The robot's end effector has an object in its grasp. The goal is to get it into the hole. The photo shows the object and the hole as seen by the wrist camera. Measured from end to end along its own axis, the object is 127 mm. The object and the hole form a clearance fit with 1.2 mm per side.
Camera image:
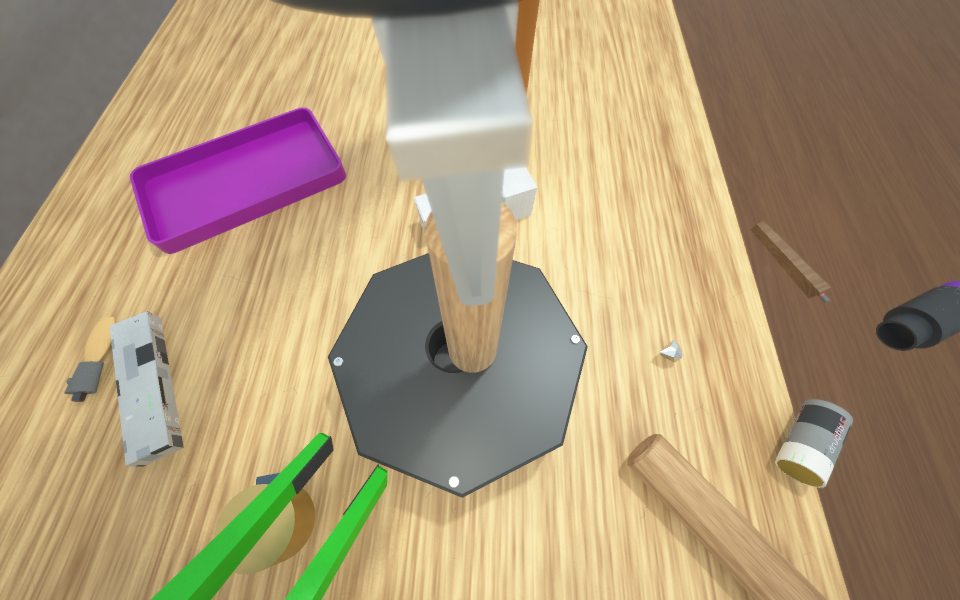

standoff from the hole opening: 1 mm
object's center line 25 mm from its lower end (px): (472,335)
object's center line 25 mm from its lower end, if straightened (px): (472,335)

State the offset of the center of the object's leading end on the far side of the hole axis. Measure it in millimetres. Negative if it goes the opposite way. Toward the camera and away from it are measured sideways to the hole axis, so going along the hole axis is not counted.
-5

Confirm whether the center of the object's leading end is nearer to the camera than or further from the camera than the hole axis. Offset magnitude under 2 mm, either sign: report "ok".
nearer
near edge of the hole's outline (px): (455,369)
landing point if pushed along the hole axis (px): (472,350)
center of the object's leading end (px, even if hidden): (472,349)
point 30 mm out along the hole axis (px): (451,327)

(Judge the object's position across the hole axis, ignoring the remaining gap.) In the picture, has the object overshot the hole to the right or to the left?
It has overshot to the right.

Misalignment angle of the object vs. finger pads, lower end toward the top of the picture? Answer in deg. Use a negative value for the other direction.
0.0
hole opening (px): (453,344)
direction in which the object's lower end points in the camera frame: [-0.01, 0.43, 0.90]
